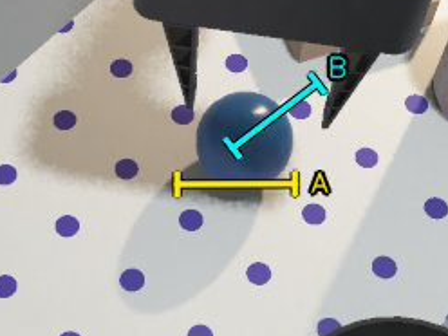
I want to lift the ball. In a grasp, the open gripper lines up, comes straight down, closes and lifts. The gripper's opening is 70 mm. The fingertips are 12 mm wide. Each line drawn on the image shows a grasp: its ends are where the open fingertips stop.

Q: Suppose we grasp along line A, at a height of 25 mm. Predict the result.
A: A finger catches its edge, and pushes it aside.
